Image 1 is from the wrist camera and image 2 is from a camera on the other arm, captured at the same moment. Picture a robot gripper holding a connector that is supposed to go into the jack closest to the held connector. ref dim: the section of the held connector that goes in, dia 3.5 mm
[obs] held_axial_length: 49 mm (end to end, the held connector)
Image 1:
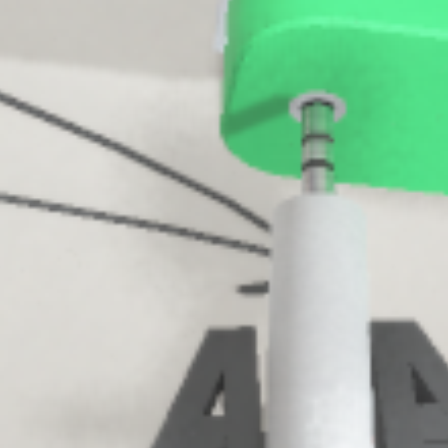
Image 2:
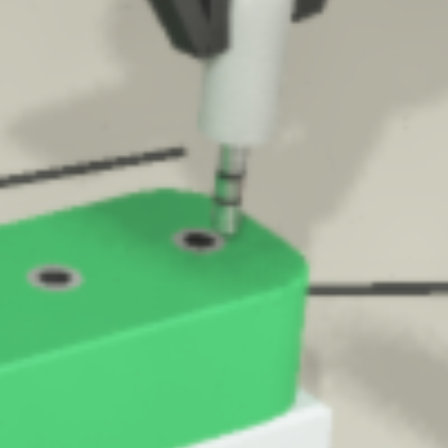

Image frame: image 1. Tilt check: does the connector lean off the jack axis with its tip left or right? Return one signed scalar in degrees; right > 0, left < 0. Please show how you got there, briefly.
Tip at [317, 110]
30 mm back along its center line: [319, 365]
If it were straight, that would be at [317, 371]
The difference has a component of 1.5 px right
At about 10.73 px/mm, that's 1.5 / 10.73 = 0.1 mm
Its rear end leans asin(0.1 / 30) = 0° that way
Final answer: 0
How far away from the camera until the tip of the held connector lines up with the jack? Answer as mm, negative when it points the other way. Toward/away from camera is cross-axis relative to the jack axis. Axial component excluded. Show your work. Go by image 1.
Image 1: tip at [317, 110], jack at [317, 108]
Image 2: tip at [223, 230], jack at [199, 240]
Let g be the gap along the axis, d the offset away from image 1's camera, and s the offset to the right in image 1
s ≈ 0.0 mm
In image 1 it looks 0.2 mm out along the axis: 0.82 g + 0.58 d = 0.2
In image 2 it looks 2.9 mm across the axis (right is positive): -0.76 d - 0.65 s = 2.9
Solving: g = 2.9 mm, d = -3.8 mm
Final answer: 3.8
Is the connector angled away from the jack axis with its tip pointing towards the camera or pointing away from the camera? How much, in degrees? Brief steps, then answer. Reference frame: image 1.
Tip at [317, 110]
30 mm back along its center line: [319, 365]
If it were straight, that would be at [317, 371]
The difference has a component of 6.3 px towards the camera
At about 4.32 px/mm, that's 6.3 / 4.32 = 1.5 mm
Its rear end leans asin(1.5 / 30) = 3° that way, so its tip points away from the camera
Final answer: 3° away
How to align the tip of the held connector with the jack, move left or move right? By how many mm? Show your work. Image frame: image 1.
Tip at [317, 110], jack at [317, 108]
Gap along the axis ≈ 3.0 mm
Pushed straight in, it lands at [317, 88]
Its miss has a component of 0.2 px right
Scale that way ≈ 8.96 px/mm
Offset = 0.2 / 8.96 = 0.0 mm
Final answer: 0.0 mm
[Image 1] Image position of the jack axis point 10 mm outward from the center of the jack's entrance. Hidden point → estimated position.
[317, 184]
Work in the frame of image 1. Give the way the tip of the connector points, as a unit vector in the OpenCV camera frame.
[0.03, -0.77, 0.63]
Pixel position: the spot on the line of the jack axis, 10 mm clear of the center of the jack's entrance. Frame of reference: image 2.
[205, 167]
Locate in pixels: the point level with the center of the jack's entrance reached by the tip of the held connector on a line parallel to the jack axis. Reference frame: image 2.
[221, 251]
